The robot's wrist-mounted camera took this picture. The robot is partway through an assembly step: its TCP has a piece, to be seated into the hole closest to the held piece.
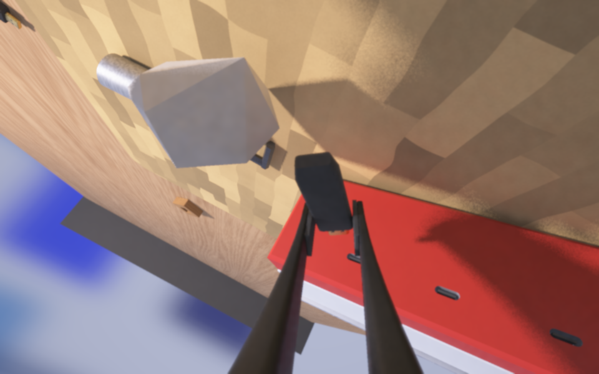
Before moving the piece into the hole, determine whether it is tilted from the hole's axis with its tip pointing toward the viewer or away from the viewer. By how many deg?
away, 1.0 degrees
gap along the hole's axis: 24.3 mm
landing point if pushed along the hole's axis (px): (347, 255)
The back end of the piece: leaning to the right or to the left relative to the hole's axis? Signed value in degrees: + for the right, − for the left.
0.6
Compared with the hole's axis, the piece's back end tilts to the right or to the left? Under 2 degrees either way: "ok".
ok
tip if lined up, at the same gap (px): (348, 236)
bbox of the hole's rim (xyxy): [346, 253, 366, 264]
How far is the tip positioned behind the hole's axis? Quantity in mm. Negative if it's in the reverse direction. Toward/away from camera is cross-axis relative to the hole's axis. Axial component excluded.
3.0
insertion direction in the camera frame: [0.26, 0.53, 0.80]
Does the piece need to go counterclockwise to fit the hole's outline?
No
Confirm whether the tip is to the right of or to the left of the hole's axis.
left
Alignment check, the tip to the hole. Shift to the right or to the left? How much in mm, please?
right, 3.1 mm
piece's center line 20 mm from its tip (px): (329, 207)
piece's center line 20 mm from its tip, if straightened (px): (328, 207)
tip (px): (338, 232)
